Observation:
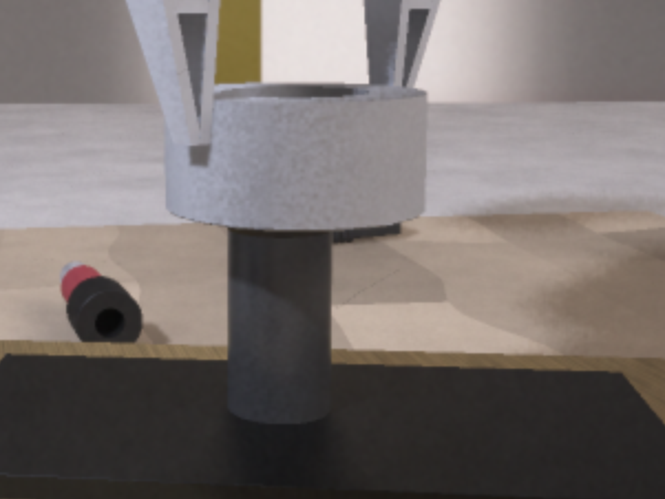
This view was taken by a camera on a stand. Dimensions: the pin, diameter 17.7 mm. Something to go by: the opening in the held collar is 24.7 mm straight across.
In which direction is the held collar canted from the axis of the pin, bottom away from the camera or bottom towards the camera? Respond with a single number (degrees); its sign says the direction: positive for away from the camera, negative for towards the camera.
0.1
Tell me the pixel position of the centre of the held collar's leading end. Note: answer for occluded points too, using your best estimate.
(293, 207)
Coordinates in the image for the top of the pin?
(279, 227)
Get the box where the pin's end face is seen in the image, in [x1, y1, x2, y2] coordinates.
[227, 218, 332, 238]
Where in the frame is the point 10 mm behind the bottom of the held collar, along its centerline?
(294, 148)
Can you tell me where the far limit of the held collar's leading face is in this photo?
(293, 187)
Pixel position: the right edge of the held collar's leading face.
(424, 208)
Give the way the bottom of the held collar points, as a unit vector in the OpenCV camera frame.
[0.01, 0.99, 0.14]
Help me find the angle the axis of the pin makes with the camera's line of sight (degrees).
79.3
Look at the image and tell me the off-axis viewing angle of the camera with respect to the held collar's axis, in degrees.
80.2
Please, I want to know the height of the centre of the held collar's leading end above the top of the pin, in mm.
4.0
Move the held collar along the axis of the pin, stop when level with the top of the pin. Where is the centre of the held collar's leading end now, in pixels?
(293, 230)
